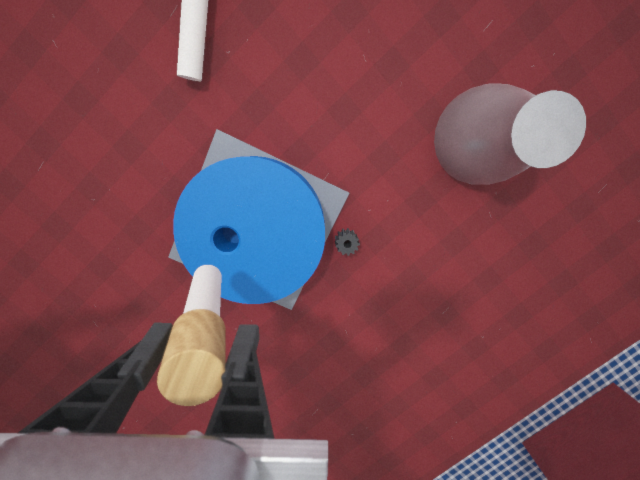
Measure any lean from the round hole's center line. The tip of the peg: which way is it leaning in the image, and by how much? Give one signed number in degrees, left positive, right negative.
15°
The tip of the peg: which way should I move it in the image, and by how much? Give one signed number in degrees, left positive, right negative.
-15°
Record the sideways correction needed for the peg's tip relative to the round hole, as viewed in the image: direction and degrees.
Right, 15°
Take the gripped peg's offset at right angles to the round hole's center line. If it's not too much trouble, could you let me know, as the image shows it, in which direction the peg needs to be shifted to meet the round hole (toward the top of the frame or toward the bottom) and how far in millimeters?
Toward the top of the frame, 12 mm
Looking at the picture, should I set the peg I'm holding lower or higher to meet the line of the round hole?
higher
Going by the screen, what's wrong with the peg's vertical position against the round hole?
It's low
